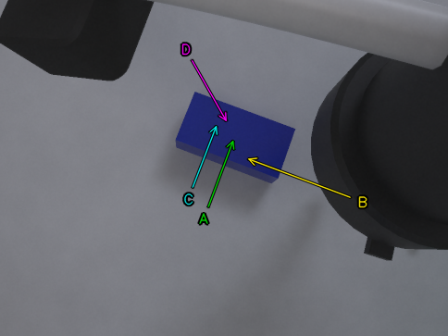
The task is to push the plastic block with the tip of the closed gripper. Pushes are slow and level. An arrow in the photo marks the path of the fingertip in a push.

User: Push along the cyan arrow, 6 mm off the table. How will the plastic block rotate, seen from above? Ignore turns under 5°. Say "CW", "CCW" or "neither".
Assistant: CW
